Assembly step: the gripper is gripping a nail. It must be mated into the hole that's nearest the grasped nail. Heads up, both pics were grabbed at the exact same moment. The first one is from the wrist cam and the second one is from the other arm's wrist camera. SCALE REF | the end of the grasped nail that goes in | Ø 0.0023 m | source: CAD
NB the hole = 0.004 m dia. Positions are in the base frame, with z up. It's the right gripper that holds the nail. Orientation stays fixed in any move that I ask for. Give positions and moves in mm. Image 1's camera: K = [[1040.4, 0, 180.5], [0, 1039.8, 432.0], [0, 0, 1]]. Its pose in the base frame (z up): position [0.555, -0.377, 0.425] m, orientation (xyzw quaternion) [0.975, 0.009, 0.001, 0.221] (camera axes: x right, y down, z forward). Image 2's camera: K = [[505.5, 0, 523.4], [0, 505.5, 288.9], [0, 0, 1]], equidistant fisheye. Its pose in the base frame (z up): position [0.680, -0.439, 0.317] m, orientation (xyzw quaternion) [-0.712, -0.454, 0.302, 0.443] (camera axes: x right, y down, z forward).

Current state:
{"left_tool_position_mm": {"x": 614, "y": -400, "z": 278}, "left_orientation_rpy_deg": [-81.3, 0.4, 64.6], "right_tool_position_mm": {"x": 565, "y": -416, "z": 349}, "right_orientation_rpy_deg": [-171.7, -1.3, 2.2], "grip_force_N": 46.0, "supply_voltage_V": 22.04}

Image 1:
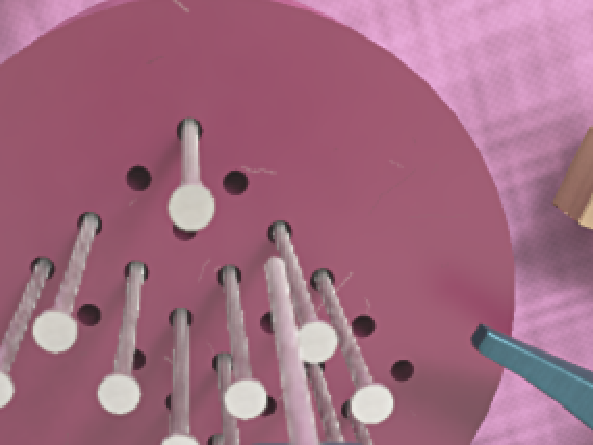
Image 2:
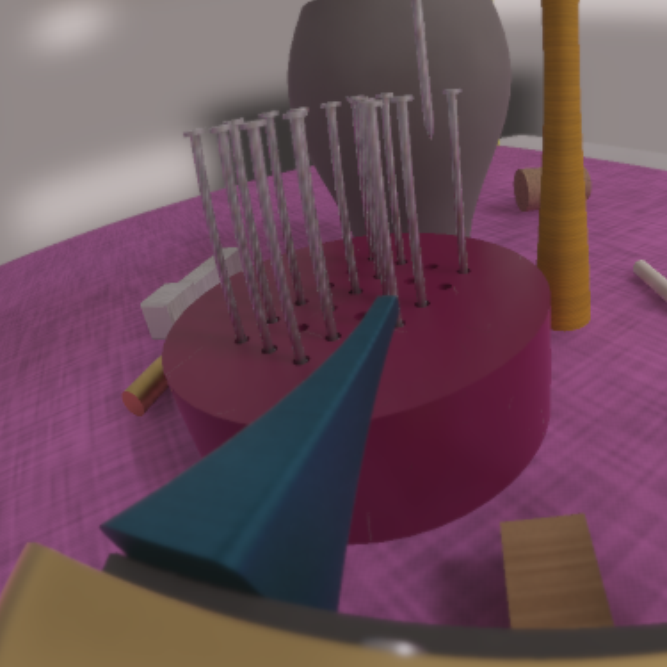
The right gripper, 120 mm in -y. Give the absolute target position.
{"x": 565, "y": -536, "z": 349}

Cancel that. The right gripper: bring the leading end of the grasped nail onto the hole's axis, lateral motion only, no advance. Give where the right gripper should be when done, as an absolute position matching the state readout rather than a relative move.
{"x": 562, "y": -415, "z": 349}
